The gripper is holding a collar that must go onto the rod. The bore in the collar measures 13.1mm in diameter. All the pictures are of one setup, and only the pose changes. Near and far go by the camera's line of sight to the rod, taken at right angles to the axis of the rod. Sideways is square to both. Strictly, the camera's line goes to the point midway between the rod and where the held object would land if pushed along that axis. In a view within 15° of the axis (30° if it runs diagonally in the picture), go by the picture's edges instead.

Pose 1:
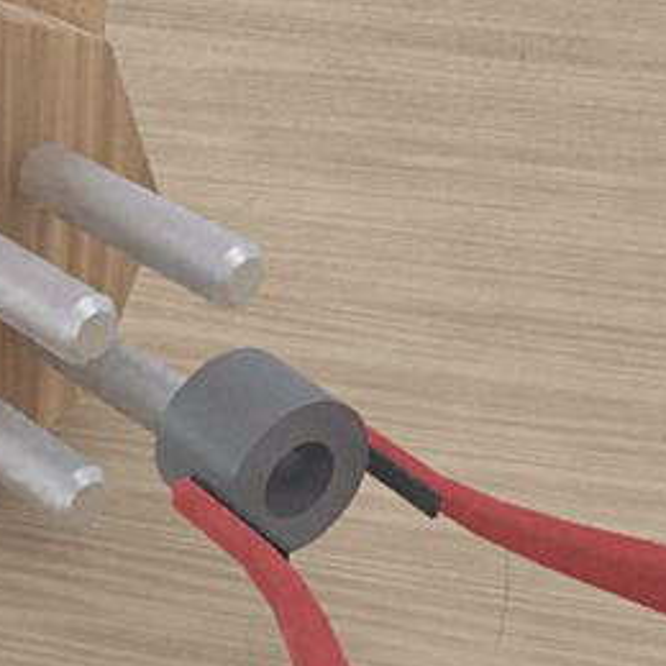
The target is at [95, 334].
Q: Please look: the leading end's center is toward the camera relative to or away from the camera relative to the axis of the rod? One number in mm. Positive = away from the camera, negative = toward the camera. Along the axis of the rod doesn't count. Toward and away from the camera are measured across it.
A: 3
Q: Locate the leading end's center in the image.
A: [223, 423]
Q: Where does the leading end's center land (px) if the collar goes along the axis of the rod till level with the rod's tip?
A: [102, 348]

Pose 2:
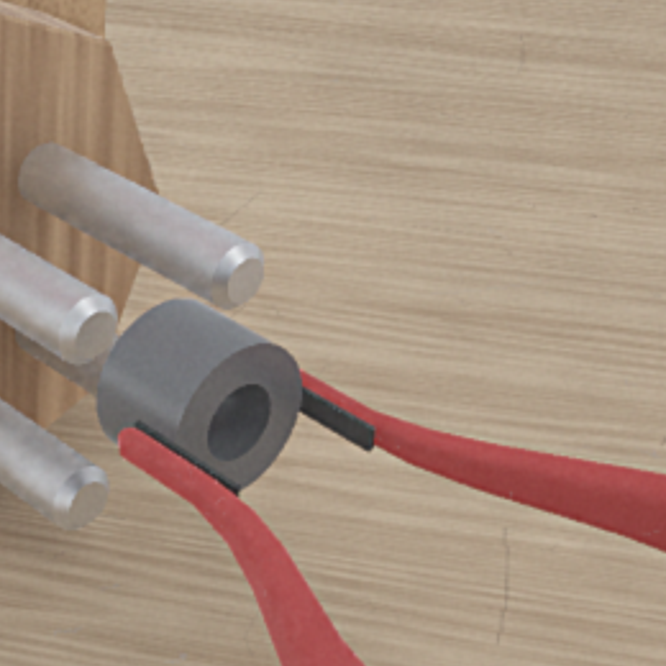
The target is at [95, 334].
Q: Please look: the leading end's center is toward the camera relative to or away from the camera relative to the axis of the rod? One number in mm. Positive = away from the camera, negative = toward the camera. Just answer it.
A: 0
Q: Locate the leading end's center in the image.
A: [159, 373]
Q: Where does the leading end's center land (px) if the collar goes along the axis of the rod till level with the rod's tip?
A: [95, 334]

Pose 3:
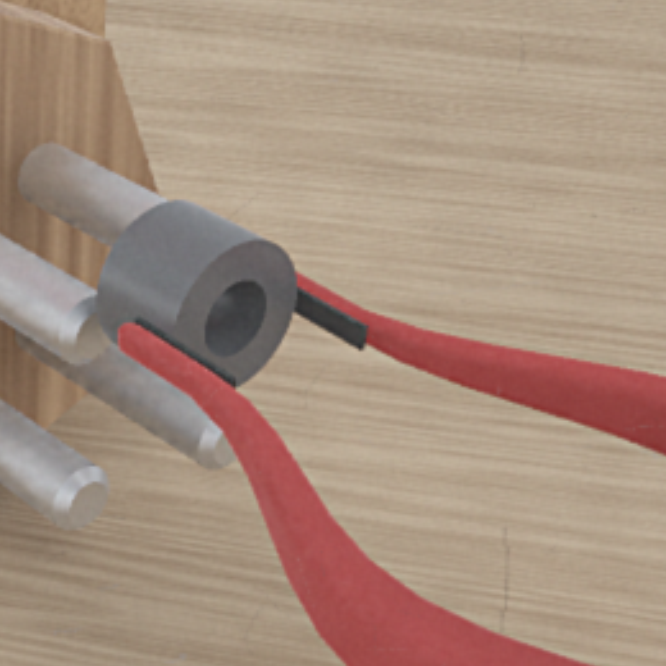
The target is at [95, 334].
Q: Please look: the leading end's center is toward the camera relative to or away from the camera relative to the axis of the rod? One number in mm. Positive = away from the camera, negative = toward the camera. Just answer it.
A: 1
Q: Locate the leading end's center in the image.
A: [157, 275]
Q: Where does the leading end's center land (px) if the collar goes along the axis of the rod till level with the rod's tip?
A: [139, 265]

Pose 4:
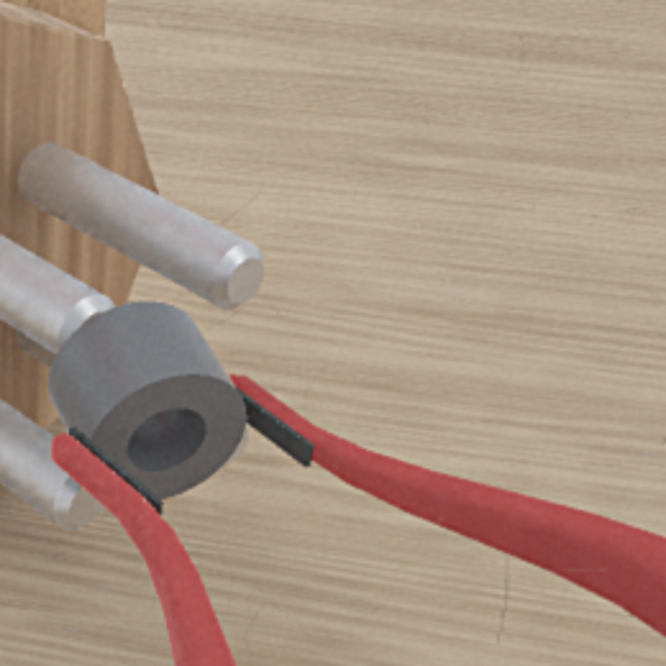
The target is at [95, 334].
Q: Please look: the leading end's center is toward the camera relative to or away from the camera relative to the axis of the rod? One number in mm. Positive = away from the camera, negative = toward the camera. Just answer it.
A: -1
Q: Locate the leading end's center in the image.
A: [124, 364]
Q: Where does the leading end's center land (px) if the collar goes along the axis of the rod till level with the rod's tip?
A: [88, 341]

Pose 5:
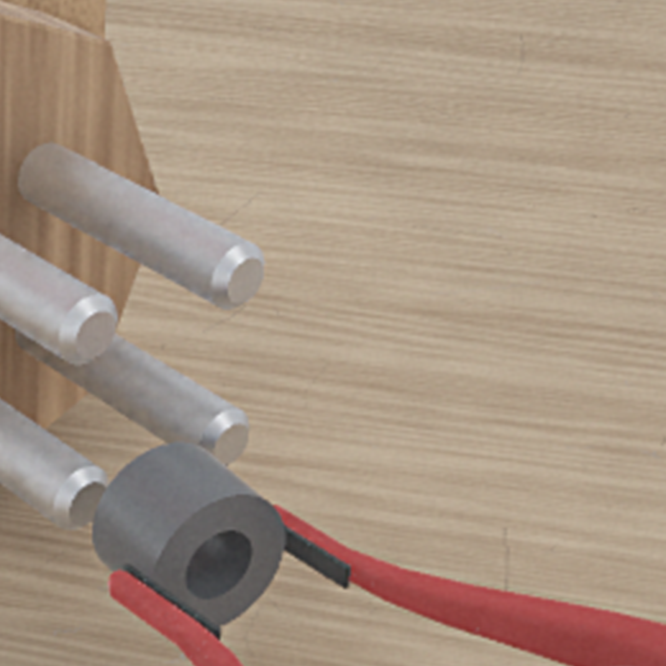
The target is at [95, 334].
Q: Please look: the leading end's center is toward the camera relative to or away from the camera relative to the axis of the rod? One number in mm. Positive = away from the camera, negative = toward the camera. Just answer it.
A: 26
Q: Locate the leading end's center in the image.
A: [157, 509]
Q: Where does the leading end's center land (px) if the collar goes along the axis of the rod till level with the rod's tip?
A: [116, 481]

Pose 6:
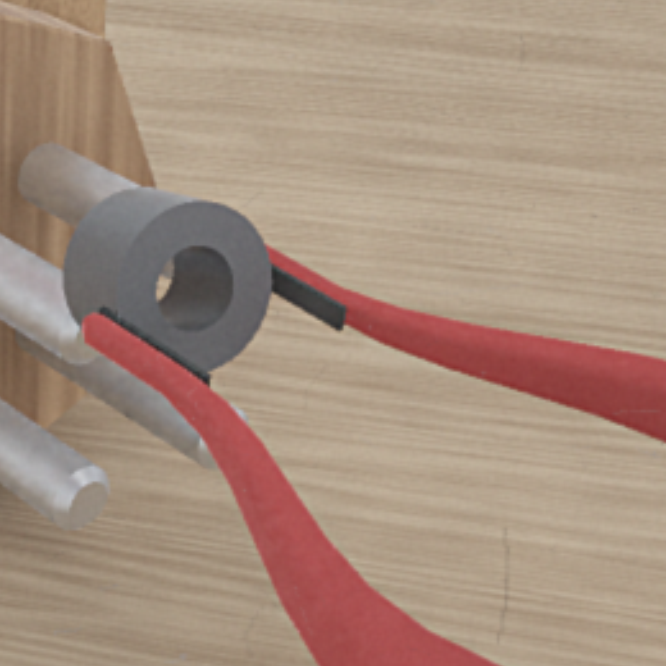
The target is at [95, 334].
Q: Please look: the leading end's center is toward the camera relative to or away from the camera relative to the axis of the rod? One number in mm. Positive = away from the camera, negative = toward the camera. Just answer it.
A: -9
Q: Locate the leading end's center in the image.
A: [137, 270]
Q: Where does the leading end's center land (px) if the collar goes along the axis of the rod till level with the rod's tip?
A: [100, 249]

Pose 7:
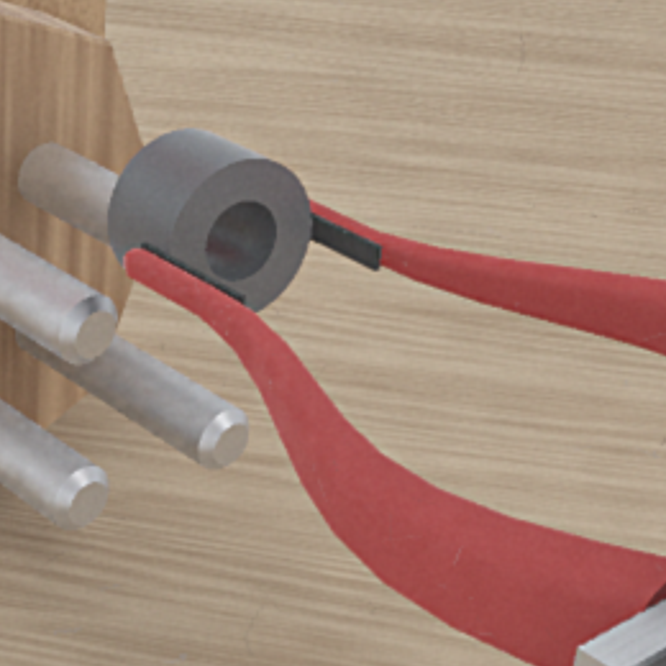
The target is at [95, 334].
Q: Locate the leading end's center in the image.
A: [176, 207]
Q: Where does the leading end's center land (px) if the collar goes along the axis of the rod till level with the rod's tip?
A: [165, 201]

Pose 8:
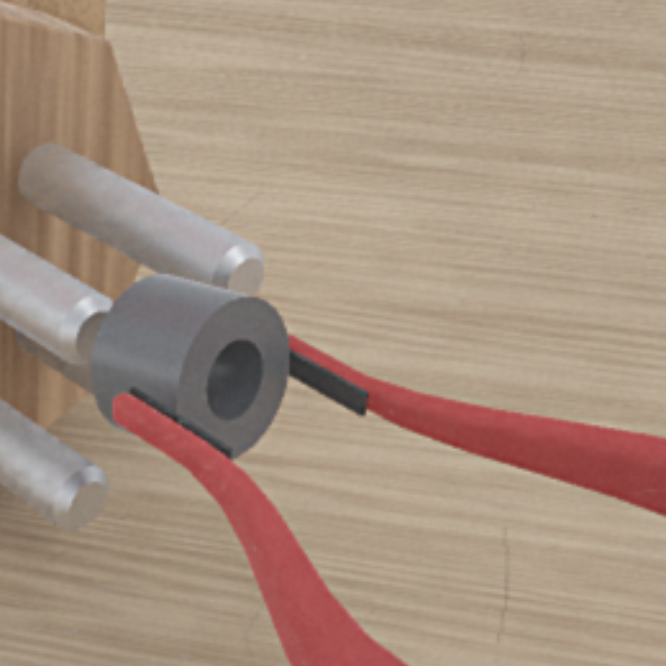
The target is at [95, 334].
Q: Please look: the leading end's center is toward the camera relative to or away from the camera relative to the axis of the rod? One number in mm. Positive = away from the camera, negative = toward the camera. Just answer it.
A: 1
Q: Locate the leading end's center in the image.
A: [147, 353]
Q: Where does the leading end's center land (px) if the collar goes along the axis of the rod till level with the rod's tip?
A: [106, 328]
